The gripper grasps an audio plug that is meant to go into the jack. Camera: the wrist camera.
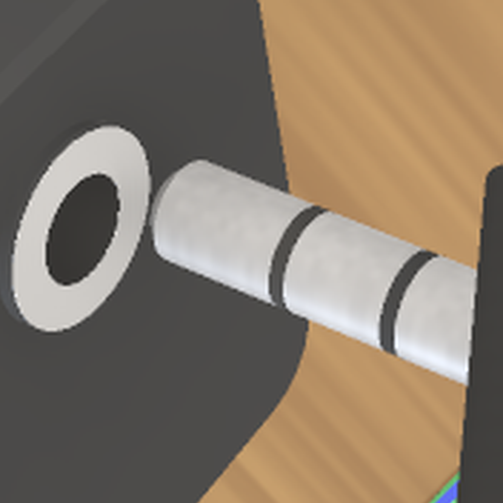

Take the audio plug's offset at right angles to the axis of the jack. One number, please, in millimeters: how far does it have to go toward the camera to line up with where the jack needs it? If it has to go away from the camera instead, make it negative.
+6 mm
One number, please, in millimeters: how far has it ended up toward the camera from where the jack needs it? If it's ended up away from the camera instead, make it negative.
-6 mm
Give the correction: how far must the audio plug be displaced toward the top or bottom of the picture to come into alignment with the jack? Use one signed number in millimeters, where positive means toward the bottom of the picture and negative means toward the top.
+3 mm
